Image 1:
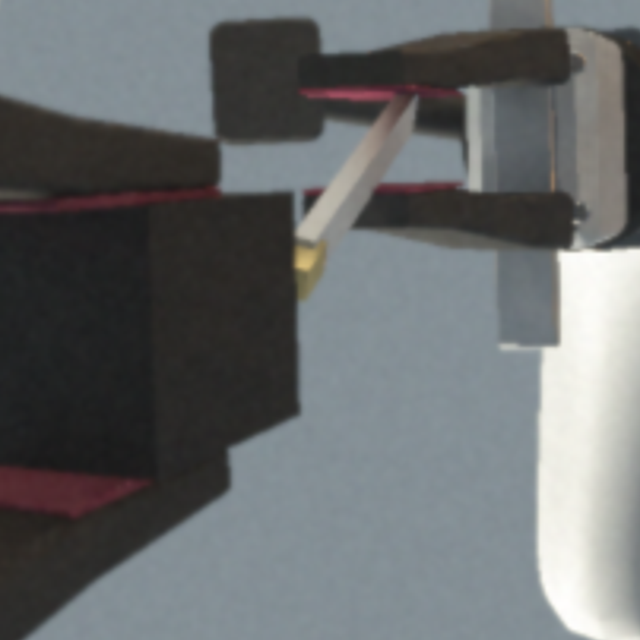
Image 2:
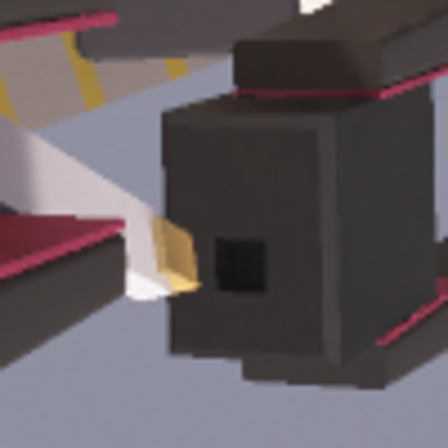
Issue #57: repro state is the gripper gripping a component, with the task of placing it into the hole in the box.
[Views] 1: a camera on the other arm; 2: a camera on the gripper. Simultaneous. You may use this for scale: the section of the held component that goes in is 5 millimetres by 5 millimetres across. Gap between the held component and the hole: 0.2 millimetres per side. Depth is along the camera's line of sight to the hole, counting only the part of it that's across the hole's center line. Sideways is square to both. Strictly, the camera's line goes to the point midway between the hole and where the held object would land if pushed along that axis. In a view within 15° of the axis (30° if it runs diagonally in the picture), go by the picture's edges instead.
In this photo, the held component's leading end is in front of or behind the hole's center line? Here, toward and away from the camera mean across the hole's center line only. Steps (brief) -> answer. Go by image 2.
Image 2: leading end at [170, 267], hole at [241, 266]
Image 1: leading end at [288, 281], hole at [231, 323]
Let g be the gap along the axis, d the offset away from image 2's camera, and s the offset downward in image 2
s ≈ -2.8 mm
In image 2 it looks 5.8 mm out along the axis: 0.42 g + 0.91 d + 0.02 s = 5.8
In image 1 it looks -3.2 mm across the axis (down is positive): 0.67 d + 0.74 s = -3.2
Solving: g = 17.6 mm, d = -1.7 mm
Answer: In front

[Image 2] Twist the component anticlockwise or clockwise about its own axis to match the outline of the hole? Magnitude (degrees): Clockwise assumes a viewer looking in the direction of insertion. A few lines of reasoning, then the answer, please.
Across its leading end, its midline runs from [166, 242] to [174, 293]
Matched to the hole, that would run from [173, 241] to [167, 294]
So it's rolled about 17° anticlockwise
Answer: 17° clockwise

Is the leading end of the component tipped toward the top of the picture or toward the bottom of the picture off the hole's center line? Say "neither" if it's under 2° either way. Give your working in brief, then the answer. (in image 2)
Leading end at [170, 267]
30 mm back along its center line: [31, 190]
If it were straight, that would be at [15, 337]
The difference has a component of 126.9 px toward the top of the picture
At about 12.72 px/mm, that's 126.9 / 12.72 = 10.0 mm
Its back end leans asin(10.0 / 30) = 19° that way, so its leading end points toward the bottom of the picture
Answer: Down

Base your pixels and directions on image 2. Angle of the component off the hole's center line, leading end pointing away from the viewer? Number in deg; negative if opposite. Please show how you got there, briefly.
Leading end at [170, 267]
30 mm back along its center line: [31, 190]
If it were straight, that would be at [15, 337]
The difference has a component of 63.2 px toward the viewer
At about 10.99 px/mm, that's 63.2 / 10.99 = 5.8 mm
Its back end leans asin(5.8 / 30) = 11° that way, so its leading end points away from the viewer
Answer: 11

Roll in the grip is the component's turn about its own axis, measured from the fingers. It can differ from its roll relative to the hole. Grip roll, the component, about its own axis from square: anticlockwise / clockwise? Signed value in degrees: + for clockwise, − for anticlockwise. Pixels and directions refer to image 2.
-16

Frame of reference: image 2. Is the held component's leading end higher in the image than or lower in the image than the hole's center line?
Higher
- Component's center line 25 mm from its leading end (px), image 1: [345, 199]
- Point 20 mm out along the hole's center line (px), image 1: [297, 304]
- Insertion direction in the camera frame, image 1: [-0.38, 0.01, -0.93]
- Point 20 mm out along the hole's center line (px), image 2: [159, 306]
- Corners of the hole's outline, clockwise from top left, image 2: [214, 238], [266, 240], [267, 294], [216, 291]
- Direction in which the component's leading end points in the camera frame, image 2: [0.34, 0.38, 0.86]
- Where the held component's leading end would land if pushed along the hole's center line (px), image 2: [242, 234]
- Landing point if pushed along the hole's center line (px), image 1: [228, 295]
